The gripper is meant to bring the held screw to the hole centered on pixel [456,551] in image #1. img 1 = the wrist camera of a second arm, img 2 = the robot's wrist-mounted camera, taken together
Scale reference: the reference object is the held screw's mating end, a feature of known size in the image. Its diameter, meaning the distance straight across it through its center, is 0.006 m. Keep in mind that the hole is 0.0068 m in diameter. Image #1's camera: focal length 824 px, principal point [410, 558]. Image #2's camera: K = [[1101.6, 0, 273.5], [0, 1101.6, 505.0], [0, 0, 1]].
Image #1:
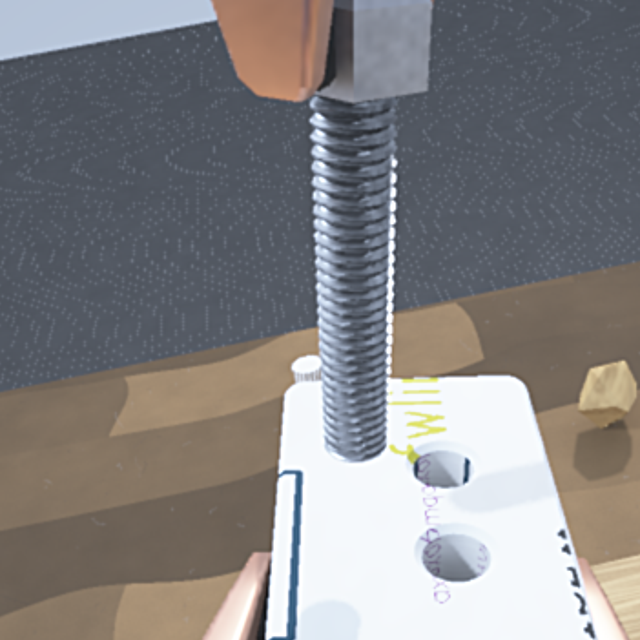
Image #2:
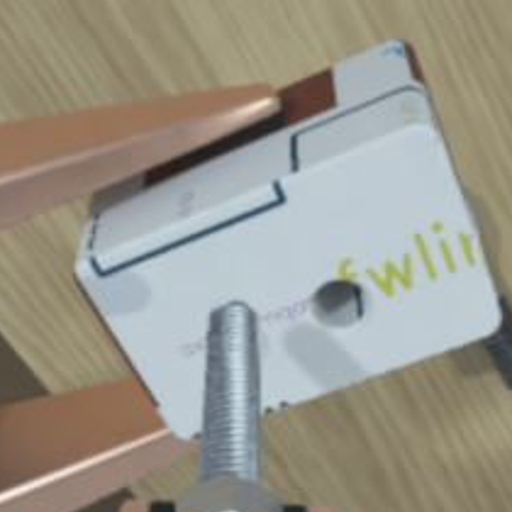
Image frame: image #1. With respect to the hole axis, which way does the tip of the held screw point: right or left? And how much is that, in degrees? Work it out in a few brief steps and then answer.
Tip at [355, 444]
30 mm back along its center line: [353, 81]
If it were straight, that would be at [337, 78]
The difference has a component of 16.2 px right
At about 15.14 px/mm, that's 16.2 / 15.14 = 1.1 mm
Its rear end leans asin(1.1 / 30) = 2° that way, so its tip points left
=> Left, 2°

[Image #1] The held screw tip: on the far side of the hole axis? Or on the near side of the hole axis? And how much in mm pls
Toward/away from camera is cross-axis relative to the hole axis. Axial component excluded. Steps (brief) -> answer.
Image #1: tip at [355, 444], hole at [456, 551]
Image #2: tip at [234, 320], hole at [235, 346]
Let g be the gap along the axis, d the offset away from image #1's camera, and s the offset to the right in image #1
s ≈ -9.6 mm
In image #1 it looks 9.2 mm out along the axis: 0.72 g + 0.69 d + 0.06 s = 9.2
In image #2 it looks -0.2 mm across the axis (right is positive): 0.92 d + 0.39 s = -0.2
Solving: g = 9.9 mm, d = 3.9 mm
=> Far side, 3.9 mm

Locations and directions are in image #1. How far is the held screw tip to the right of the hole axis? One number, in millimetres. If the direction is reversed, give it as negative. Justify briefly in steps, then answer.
Tip at [355, 444], hole at [456, 551]
Gap along the axis ≈ 9.9 mm
Pushed straight in, it lands at [359, 524]
Its miss has a component of 97.3 px left
Scale that way ≈ 10.13 px/mm
Offset = 97.3 / 10.13 = 9.6 mm
=> -9.6
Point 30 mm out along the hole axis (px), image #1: [476, 250]
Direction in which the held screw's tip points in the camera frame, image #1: [-0.04, 0.70, 0.71]
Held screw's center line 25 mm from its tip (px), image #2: [229, 475]
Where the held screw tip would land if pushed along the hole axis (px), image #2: [236, 273]

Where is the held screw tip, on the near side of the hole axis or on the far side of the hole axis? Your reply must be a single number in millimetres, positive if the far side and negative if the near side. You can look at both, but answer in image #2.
-10.3

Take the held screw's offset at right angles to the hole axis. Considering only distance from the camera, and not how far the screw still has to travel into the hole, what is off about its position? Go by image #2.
It is too close to the camera
